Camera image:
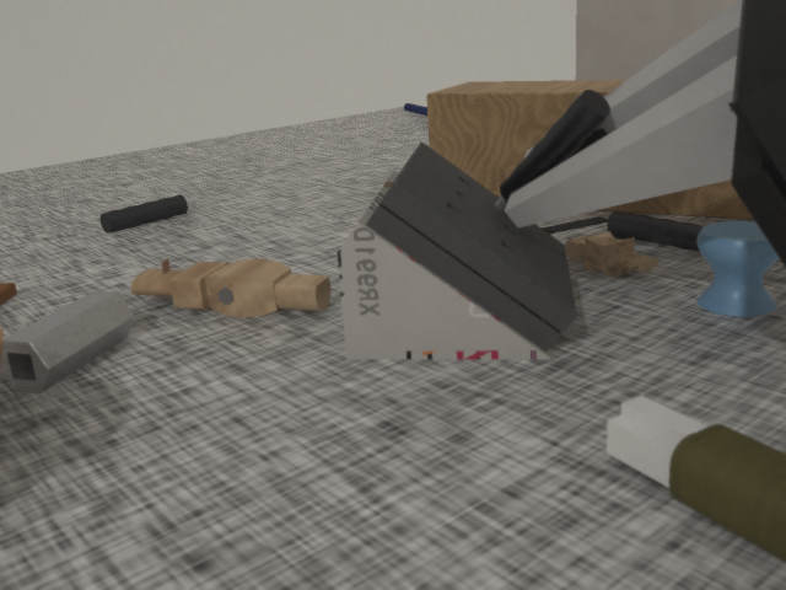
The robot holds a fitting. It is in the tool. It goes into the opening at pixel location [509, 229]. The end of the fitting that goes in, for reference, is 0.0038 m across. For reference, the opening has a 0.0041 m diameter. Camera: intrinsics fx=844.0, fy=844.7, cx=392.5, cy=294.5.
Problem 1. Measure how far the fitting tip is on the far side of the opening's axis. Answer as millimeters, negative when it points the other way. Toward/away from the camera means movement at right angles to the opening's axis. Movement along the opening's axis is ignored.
8.7
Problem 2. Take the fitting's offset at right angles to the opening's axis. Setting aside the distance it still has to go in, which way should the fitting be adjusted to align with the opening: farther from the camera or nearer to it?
Nearer
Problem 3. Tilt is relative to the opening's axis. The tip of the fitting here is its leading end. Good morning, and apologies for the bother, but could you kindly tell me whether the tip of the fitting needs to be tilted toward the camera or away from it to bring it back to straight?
Toward
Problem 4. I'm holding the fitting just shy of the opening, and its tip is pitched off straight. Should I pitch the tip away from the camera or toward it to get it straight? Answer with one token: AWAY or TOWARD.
TOWARD
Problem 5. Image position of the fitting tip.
(501, 207)
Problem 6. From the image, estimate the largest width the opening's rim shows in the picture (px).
16 px
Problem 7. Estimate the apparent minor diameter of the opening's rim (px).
3 px
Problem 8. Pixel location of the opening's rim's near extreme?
(508, 231)
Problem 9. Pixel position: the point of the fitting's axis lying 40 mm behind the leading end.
(591, 108)
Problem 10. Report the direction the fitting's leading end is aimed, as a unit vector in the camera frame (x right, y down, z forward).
[-0.44, 0.51, 0.74]
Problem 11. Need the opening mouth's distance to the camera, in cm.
22.3 cm
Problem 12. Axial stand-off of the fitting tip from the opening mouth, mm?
1.4 mm
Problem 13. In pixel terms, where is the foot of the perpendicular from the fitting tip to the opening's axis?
(513, 225)
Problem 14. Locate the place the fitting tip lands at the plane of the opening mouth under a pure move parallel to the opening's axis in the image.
(497, 212)
